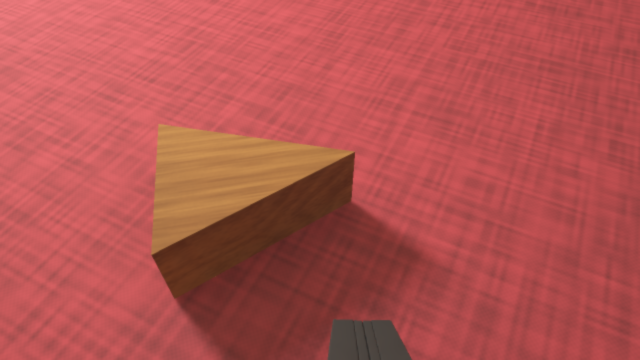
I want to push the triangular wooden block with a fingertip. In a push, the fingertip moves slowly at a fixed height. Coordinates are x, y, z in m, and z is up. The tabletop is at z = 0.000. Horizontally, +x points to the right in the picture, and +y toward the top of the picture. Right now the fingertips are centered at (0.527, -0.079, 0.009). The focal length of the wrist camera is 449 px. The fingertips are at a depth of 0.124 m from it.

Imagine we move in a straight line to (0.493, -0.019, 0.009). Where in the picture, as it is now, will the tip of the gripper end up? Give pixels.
(258, 189)

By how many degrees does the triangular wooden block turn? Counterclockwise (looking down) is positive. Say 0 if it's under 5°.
35
